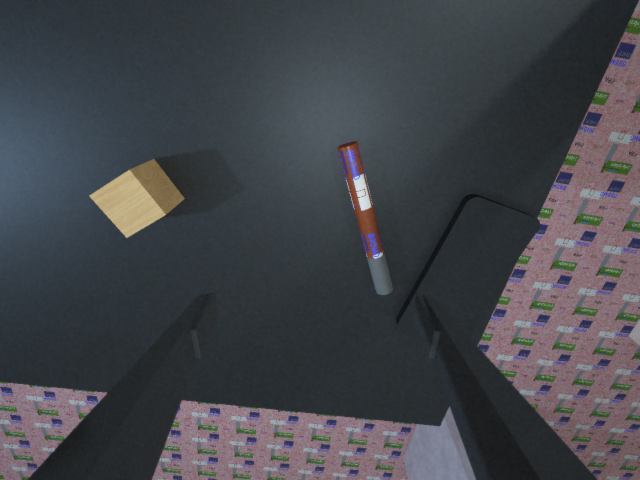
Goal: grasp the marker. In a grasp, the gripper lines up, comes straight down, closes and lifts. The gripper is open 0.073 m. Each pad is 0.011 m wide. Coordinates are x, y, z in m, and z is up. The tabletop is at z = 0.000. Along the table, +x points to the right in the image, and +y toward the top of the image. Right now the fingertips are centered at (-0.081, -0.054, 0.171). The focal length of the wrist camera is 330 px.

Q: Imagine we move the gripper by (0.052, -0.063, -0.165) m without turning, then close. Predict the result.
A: It's held firmly, and lifts cleanly.
